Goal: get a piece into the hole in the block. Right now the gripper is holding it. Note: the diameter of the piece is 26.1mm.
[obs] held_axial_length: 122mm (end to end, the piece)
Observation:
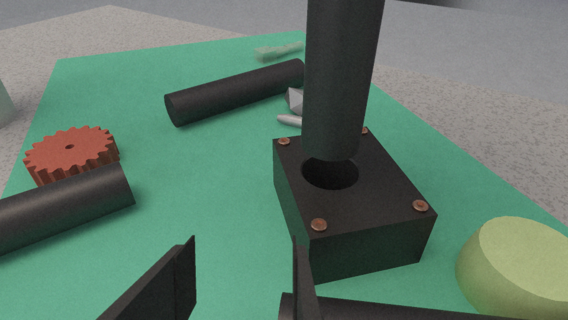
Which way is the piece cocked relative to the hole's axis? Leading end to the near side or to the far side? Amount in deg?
Near side, 1°

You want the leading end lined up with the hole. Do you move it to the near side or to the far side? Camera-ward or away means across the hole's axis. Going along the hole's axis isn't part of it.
Far side

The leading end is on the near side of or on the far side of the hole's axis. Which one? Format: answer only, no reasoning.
Near side

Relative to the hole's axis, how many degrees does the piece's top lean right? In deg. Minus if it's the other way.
1

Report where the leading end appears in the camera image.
[329, 143]

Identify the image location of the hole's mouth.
[330, 169]

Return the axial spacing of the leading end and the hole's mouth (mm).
19.3 mm

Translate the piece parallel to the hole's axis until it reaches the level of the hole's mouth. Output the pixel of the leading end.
[326, 176]
